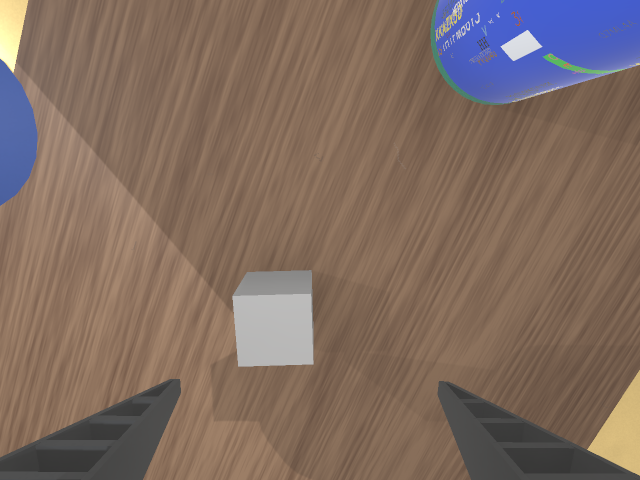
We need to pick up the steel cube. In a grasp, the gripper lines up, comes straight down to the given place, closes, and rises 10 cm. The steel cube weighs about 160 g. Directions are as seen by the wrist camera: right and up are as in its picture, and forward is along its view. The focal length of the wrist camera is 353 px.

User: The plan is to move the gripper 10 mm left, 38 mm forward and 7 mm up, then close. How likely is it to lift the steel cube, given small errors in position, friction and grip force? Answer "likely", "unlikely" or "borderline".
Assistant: likely

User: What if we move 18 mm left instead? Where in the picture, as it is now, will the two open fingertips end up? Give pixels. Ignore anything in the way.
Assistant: [122, 385] and [380, 387]

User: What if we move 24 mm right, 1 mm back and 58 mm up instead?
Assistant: [259, 195] and [519, 200]

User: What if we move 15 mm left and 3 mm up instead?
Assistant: [130, 377] and [388, 379]

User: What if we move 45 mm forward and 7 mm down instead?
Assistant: [221, 358] and [402, 360]

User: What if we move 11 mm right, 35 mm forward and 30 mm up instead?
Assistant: [243, 276] and [437, 279]

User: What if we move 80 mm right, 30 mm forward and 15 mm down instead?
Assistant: [417, 393] and [617, 394]

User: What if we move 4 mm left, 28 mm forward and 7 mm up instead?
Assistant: [199, 336] and [403, 338]

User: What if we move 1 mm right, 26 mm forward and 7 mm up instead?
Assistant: [209, 339] and [416, 341]
